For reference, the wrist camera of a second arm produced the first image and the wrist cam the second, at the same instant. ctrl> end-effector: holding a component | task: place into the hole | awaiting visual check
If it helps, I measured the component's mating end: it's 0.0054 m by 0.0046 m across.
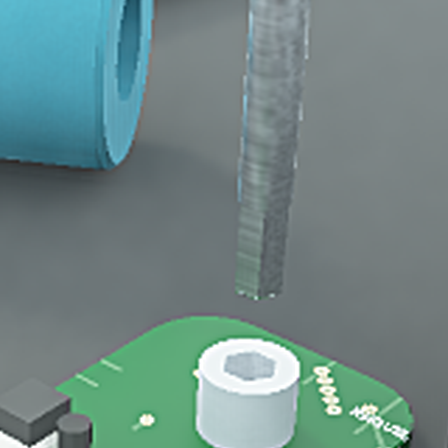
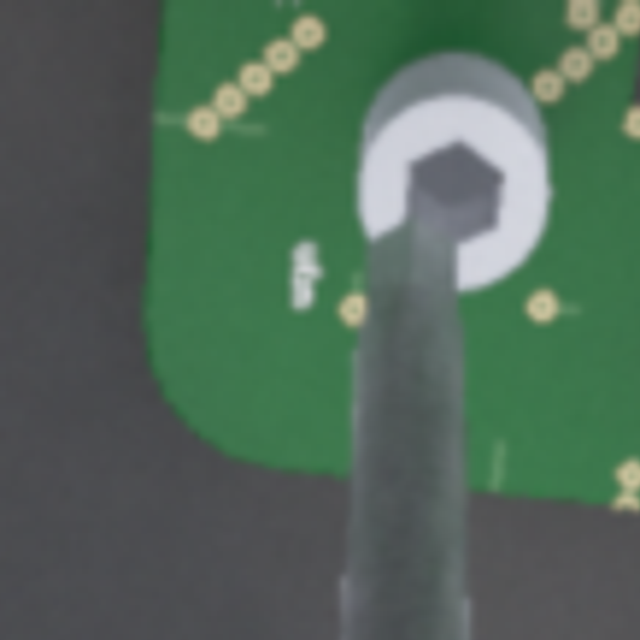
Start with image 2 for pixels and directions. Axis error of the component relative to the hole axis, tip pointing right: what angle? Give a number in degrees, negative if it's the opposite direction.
0
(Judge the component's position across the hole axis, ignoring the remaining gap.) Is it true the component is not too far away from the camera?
No
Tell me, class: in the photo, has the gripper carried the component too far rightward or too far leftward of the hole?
It has carried it too far leftward.
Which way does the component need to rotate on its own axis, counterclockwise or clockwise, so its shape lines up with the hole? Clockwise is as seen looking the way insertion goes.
clockwise
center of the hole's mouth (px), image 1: [249, 365]
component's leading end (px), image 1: [258, 288]
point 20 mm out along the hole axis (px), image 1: [263, 188]
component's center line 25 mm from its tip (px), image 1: [276, 50]
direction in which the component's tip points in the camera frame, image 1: [-0.01, 0.81, 0.58]
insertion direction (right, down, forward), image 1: [-0.01, 0.81, 0.58]
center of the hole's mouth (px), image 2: [453, 195]
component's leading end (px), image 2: [411, 265]
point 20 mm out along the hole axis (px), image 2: [455, 335]
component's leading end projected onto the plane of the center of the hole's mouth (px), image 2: [412, 213]
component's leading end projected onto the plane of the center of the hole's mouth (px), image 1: [252, 353]
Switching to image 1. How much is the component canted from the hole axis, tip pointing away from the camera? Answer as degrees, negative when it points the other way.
0
